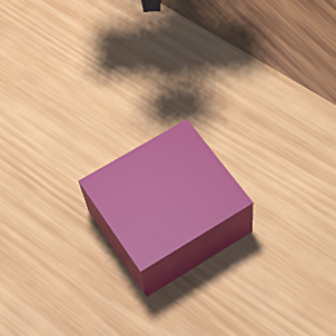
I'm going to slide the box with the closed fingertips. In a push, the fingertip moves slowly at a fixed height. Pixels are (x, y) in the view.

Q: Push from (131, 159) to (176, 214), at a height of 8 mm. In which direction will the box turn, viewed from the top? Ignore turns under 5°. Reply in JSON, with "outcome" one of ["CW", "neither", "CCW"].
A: {"outcome": "CW"}
